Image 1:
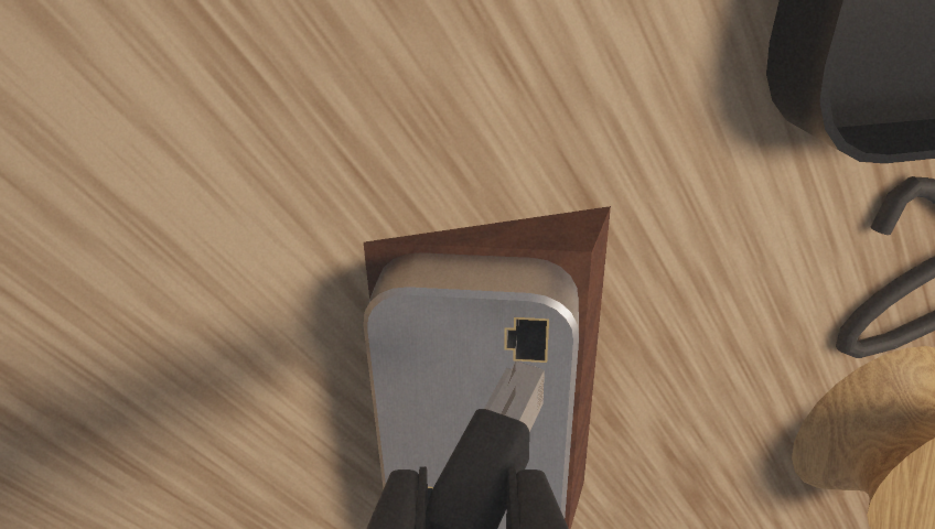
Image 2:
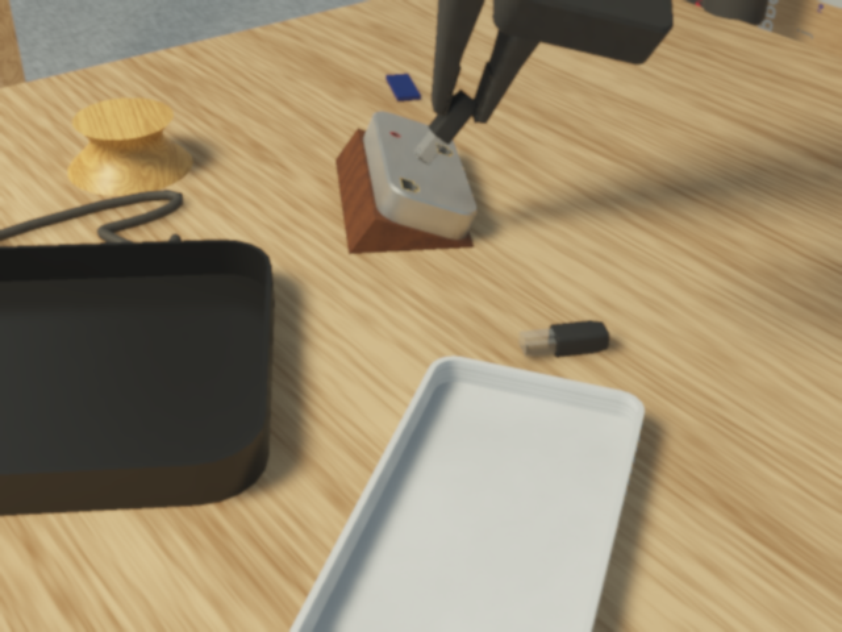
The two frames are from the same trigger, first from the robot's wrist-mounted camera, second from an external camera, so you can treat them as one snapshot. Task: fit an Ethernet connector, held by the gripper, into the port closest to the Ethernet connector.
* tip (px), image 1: [529, 381]
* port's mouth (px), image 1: [530, 340]
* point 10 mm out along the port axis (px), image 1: [528, 367]
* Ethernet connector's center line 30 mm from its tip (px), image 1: [473, 494]
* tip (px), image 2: [420, 158]
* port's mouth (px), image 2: [408, 185]
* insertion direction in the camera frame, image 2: [-0.38, 0.78, 0.49]
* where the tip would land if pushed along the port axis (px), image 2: [407, 186]
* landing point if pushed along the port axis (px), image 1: [533, 332]
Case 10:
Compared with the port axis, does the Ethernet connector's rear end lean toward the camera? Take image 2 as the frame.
no
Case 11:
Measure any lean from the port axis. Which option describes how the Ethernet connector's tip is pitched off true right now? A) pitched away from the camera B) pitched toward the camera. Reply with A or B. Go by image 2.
B
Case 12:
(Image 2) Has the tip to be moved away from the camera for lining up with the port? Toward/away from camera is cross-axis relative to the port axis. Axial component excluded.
yes
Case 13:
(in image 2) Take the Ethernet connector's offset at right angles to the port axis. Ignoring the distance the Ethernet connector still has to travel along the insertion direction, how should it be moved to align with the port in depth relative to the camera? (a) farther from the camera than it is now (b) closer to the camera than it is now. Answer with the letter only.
a
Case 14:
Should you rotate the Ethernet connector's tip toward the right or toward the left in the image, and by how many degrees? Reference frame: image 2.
Toward the right, 14.9°
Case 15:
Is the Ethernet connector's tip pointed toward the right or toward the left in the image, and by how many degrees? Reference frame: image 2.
Toward the left, 14.9°
